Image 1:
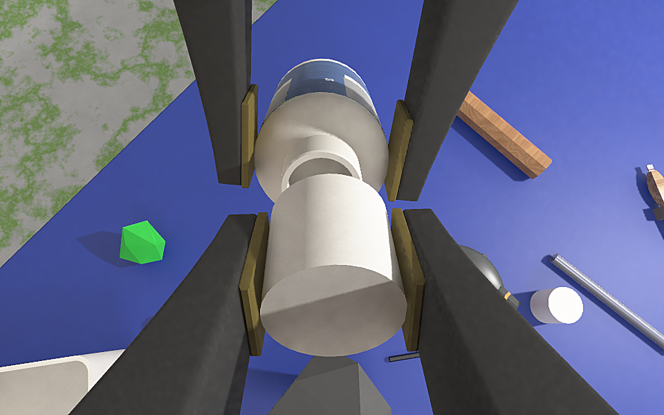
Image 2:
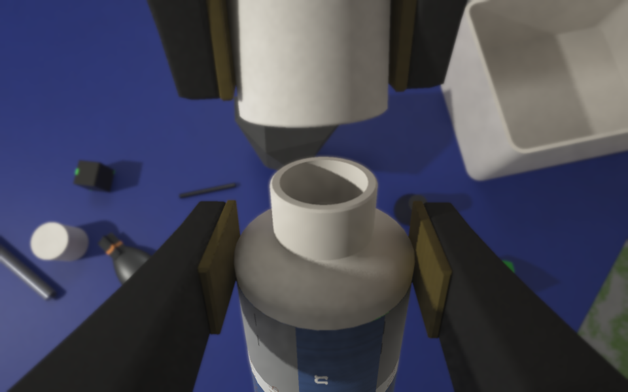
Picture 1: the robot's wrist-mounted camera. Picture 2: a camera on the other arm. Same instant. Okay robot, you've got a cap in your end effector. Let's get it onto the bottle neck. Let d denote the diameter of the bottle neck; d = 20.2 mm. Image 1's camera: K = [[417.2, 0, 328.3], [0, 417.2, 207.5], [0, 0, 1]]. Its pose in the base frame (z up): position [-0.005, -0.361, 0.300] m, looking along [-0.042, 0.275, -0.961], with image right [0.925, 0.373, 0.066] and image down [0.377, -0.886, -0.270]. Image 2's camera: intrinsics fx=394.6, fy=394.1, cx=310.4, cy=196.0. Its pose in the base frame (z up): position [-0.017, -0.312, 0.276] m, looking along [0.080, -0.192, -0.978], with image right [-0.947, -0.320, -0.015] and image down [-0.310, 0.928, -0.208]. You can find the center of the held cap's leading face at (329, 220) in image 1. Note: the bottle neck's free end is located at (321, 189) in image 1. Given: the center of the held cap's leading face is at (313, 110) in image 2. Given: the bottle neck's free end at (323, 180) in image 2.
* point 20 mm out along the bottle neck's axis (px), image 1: (321, 234)
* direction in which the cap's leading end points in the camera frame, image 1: [-0.03, -0.63, 0.78]
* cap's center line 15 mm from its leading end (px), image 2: (308, 13)
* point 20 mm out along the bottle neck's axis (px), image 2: (323, 72)
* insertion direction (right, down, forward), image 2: [0.02, 0.84, 0.54]
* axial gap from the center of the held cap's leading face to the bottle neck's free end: 13.6 mm
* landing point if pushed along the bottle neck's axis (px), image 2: (314, 179)
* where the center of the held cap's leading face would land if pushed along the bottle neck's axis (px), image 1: (328, 191)
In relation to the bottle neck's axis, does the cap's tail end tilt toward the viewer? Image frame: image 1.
no
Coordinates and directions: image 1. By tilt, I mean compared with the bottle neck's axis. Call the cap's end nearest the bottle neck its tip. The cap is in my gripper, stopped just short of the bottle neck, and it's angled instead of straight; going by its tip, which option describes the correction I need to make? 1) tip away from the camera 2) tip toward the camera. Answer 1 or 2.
1
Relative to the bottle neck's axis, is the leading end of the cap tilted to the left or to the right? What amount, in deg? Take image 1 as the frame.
left, 1.1°
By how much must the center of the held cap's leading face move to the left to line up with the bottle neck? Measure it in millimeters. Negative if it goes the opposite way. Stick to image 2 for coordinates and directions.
-1.7
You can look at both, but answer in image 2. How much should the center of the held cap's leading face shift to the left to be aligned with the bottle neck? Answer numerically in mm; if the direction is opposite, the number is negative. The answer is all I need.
-1.7
